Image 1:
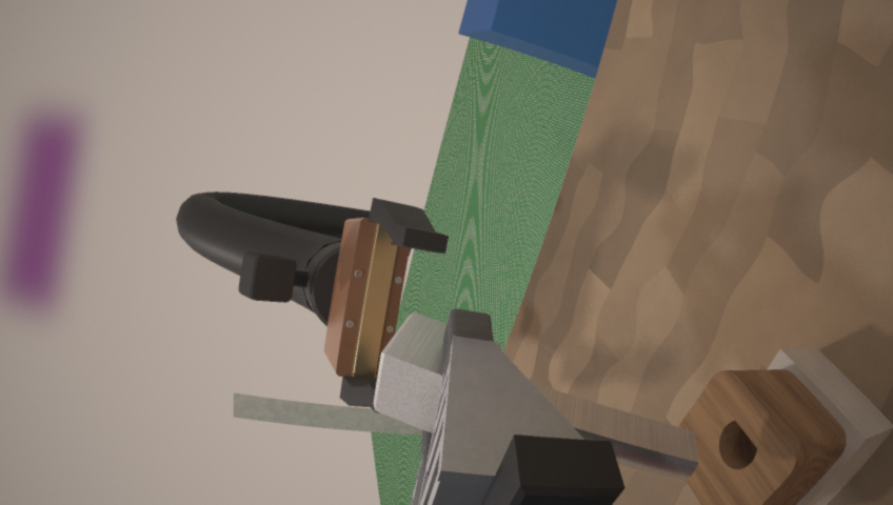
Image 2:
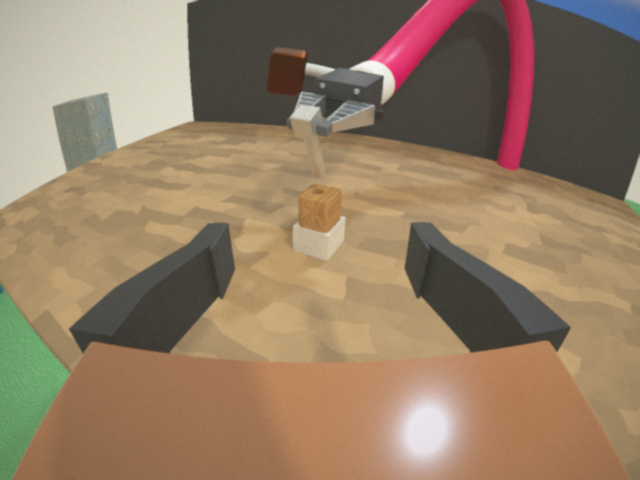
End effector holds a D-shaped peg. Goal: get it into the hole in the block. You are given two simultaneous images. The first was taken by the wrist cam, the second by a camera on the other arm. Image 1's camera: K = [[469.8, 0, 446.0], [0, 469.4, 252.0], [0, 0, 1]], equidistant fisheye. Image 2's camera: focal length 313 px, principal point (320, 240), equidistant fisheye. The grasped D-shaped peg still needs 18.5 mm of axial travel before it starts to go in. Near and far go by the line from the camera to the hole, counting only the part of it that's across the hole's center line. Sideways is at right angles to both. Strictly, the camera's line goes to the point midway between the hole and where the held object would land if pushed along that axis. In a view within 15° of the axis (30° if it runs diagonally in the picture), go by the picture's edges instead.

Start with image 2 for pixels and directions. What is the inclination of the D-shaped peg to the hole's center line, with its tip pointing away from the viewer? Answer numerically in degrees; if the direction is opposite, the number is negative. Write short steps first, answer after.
If it were straight, the D-shaped peg would be seen about 69° from end-on
It's seen about 42° from end-on
Its rear end leans 69 - 42 = 27° toward the viewer, so its tip points away from the viewer
=> 27
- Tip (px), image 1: (688, 456)
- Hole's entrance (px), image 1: (737, 444)
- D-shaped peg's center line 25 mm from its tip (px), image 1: (592, 429)
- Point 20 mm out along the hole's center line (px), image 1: (687, 453)
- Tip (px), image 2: (318, 173)
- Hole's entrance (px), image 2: (317, 191)
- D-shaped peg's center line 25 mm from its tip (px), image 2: (314, 154)
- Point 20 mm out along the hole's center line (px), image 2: (317, 172)
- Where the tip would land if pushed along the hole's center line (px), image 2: (318, 191)
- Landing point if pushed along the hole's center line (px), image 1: (735, 448)
